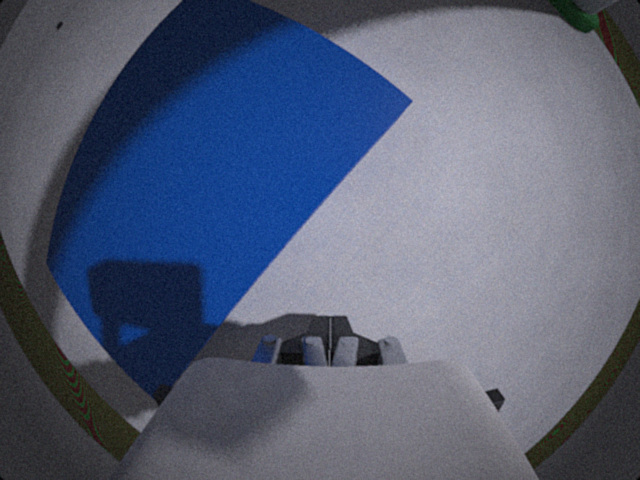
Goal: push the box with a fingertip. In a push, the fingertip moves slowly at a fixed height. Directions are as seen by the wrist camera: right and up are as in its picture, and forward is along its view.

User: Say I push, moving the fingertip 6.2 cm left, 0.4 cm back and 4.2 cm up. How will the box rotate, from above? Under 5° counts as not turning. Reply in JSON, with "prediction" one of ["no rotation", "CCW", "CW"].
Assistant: {"prediction": "no rotation"}

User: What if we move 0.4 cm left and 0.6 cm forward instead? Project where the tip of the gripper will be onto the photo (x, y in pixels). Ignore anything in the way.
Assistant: [320, 322]

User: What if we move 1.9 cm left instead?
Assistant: [286, 326]
